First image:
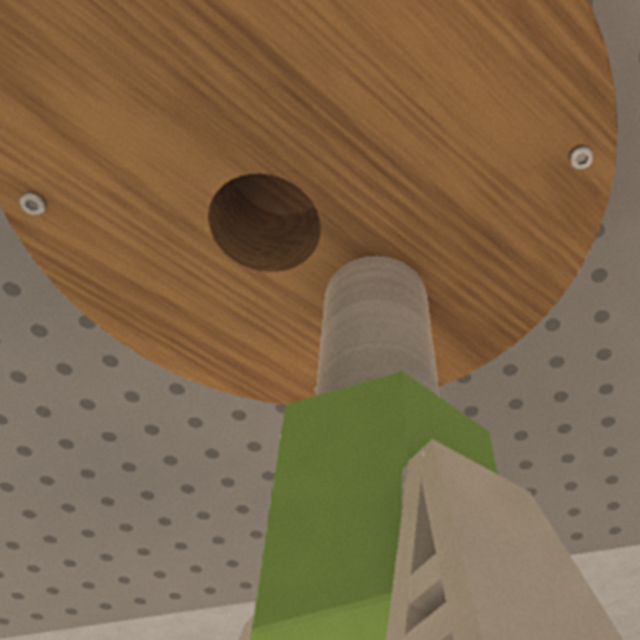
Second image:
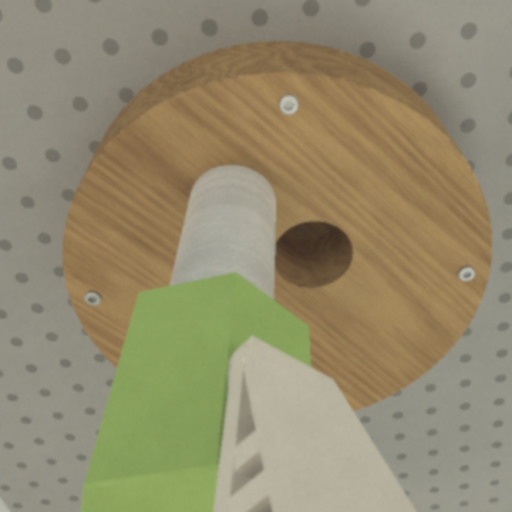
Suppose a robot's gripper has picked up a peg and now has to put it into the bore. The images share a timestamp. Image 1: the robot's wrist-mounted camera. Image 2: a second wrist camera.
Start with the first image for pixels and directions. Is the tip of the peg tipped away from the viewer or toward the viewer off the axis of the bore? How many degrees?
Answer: away, 4°
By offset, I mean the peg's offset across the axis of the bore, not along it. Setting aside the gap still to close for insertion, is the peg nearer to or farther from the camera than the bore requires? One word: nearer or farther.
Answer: farther
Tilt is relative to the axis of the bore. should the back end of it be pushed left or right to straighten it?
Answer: left
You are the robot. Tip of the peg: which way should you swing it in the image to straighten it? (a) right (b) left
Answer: a
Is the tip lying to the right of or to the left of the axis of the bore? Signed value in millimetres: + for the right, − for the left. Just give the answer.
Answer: 27.1
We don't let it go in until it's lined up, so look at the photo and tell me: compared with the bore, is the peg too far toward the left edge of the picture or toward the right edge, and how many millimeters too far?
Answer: Toward the right edge, 27.1 mm
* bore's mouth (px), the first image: (264, 225)
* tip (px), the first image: (376, 301)
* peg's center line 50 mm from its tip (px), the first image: (378, 446)
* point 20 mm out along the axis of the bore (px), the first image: (249, 274)
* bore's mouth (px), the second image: (312, 255)
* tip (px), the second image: (233, 203)
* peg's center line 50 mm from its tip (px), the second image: (217, 330)
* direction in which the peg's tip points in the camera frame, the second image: [0.03, -0.62, 0.78]
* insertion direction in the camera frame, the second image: [-0.02, -0.57, 0.82]
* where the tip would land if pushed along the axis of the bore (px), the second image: (233, 199)
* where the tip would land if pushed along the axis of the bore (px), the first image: (376, 296)
